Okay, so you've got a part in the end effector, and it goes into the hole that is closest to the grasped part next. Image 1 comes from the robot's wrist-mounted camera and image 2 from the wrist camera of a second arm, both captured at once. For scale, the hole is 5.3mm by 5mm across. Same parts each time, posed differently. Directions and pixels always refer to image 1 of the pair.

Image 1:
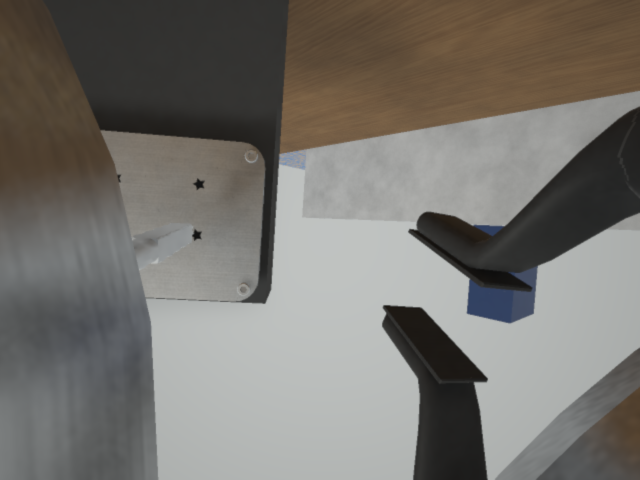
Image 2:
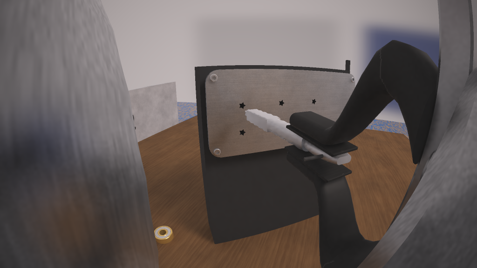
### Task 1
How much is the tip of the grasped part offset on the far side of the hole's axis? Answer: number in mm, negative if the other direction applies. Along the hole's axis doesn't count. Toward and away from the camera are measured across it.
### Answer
-0.7
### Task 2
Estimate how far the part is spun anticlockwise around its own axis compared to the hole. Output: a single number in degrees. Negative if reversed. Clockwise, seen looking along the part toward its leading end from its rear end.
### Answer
1
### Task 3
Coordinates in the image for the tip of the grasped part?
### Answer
(188, 229)
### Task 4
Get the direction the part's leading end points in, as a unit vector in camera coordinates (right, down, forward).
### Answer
[-0.14, -0.14, 0.98]

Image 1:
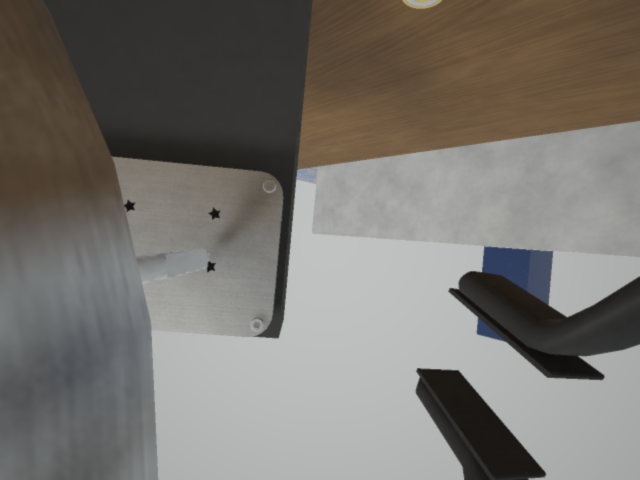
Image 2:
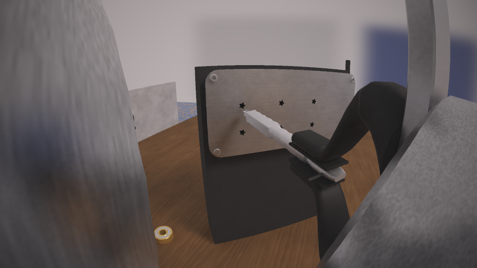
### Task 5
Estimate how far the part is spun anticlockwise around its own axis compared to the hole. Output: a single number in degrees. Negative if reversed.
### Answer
10
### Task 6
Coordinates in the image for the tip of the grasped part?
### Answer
(204, 257)
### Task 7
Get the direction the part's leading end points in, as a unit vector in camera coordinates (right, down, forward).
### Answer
[-0.06, 0.00, 1.00]

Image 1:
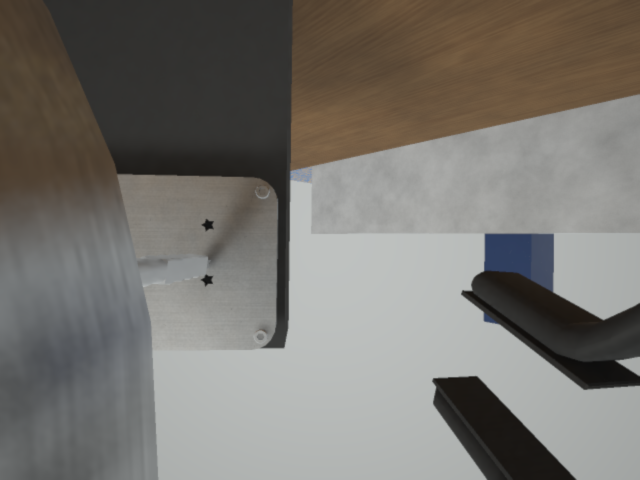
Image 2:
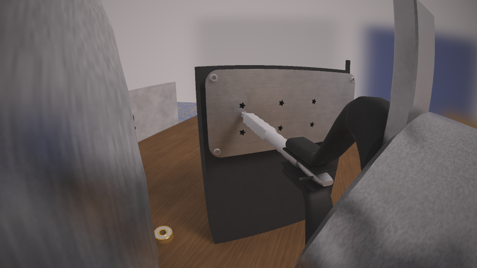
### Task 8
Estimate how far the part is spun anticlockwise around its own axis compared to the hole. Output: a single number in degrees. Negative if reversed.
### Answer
-6
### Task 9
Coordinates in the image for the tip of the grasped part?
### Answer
(205, 263)
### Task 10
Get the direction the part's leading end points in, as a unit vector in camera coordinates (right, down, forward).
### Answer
[-0.06, 0.03, 1.00]

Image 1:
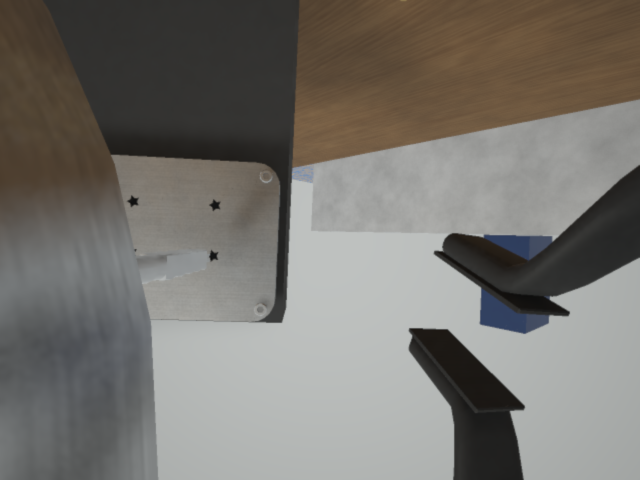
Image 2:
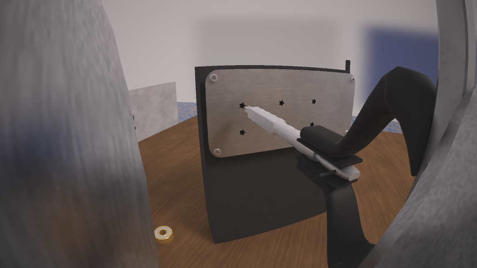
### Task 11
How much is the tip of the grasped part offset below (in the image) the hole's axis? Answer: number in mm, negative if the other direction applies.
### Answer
0.0
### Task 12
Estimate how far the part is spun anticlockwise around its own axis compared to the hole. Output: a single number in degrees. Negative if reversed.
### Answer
0
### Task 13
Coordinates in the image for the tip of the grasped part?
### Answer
(204, 257)
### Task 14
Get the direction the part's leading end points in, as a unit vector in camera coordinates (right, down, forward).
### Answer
[-0.06, 0.00, 1.00]
